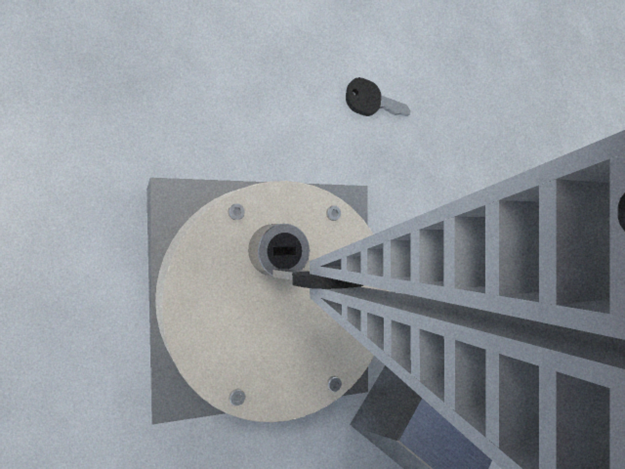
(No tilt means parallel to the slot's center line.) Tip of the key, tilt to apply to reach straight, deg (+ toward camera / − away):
-11°
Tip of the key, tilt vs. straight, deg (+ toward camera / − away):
11°
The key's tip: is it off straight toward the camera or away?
Toward, by 11°.
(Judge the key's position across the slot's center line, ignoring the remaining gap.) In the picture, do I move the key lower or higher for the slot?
Move it higher in the picture.
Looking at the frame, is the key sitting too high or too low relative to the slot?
Too low
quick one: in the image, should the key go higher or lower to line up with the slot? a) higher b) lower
a
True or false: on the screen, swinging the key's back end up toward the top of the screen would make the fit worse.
True
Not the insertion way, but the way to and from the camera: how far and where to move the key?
4.3 mm farther from the camera
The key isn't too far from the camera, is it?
No, it isn't.
